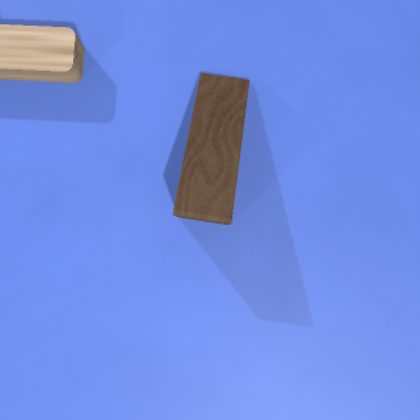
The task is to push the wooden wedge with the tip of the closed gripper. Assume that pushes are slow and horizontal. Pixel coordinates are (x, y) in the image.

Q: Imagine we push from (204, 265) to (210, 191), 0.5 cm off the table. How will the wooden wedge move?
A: It slides along with almost no turn.

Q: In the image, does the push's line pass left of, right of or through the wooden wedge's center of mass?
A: Through it

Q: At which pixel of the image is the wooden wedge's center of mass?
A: (211, 165)

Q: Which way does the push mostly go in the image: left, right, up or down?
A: up
